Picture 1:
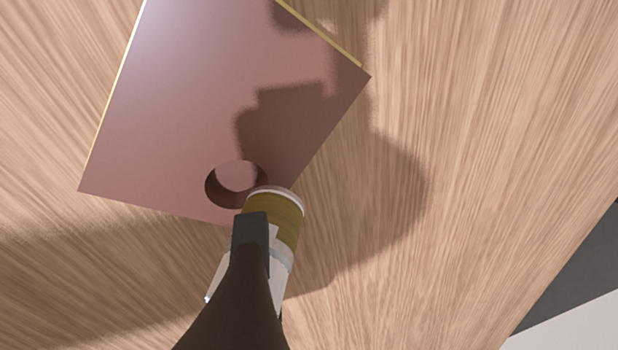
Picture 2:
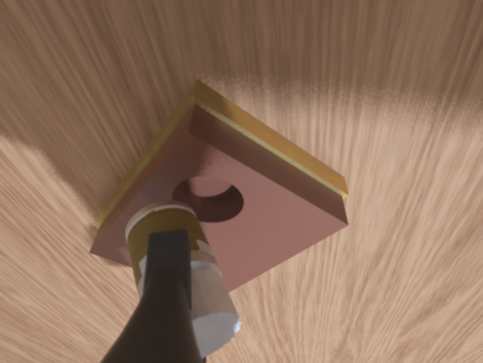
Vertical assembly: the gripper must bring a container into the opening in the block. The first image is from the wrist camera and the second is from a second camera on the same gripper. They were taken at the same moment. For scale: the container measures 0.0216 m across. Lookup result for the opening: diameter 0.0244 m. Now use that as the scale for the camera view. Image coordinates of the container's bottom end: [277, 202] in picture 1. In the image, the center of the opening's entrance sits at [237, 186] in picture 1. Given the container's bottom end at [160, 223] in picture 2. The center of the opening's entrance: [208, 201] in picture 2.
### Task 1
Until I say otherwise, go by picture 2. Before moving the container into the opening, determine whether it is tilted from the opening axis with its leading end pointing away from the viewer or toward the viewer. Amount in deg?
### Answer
12 deg away
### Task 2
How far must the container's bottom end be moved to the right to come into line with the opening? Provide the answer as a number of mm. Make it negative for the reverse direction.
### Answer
13.6
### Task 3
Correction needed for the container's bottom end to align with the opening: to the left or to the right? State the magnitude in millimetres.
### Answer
13.6 mm right
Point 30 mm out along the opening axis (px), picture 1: [245, 246]
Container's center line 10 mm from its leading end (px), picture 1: [270, 223]
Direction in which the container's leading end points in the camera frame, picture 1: [0.16, -0.67, 0.73]
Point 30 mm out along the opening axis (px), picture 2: [196, 285]
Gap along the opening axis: 11.2 mm
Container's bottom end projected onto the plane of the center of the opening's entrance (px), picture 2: [167, 195]
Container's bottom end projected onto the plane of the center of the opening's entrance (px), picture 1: [272, 183]
